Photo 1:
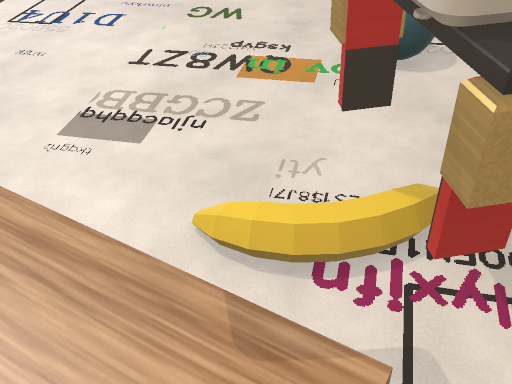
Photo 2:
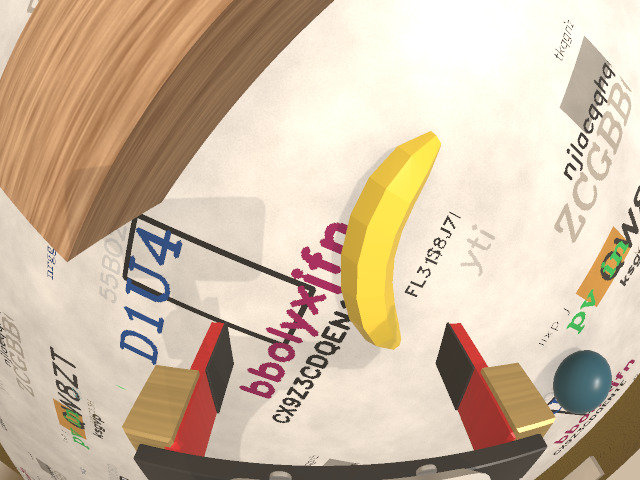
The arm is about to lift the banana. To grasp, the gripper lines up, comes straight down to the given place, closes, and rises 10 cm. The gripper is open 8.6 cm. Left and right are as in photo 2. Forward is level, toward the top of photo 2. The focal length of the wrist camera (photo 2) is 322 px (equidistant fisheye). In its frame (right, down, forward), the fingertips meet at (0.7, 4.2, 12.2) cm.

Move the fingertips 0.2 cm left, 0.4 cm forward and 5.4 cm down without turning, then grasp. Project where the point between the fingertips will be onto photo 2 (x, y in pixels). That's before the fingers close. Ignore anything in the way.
(329, 277)

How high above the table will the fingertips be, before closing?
0.4 cm

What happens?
It's held firmly, and lifts cleanly.

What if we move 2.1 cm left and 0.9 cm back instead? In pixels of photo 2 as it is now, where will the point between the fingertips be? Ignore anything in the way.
(285, 362)
